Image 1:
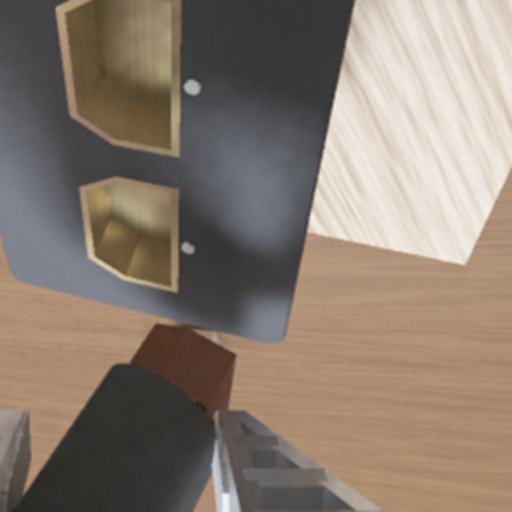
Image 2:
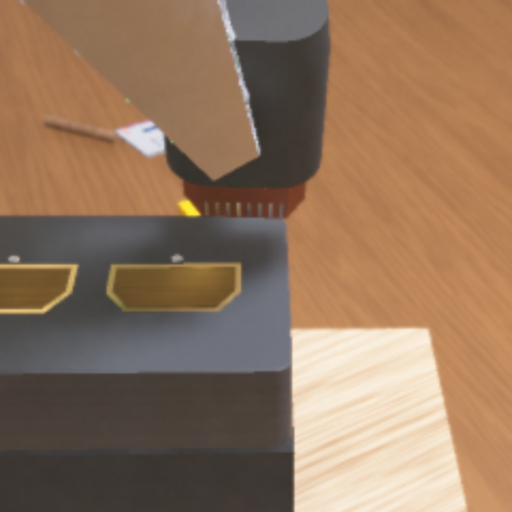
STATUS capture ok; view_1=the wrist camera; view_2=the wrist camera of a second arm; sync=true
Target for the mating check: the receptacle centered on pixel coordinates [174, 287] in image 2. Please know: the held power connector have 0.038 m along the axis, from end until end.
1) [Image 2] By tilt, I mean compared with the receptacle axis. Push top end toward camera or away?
away
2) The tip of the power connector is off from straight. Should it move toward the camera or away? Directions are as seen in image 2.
toward
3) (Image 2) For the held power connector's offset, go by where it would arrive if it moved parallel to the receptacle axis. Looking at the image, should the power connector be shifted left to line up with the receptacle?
Yes
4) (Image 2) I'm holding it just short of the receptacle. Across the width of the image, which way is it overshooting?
To the right.
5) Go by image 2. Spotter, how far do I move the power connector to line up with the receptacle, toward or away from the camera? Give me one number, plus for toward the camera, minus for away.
+12.6 mm
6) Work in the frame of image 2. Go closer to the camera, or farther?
Closer.
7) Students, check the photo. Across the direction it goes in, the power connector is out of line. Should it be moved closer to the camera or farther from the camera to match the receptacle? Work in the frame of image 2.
Closer
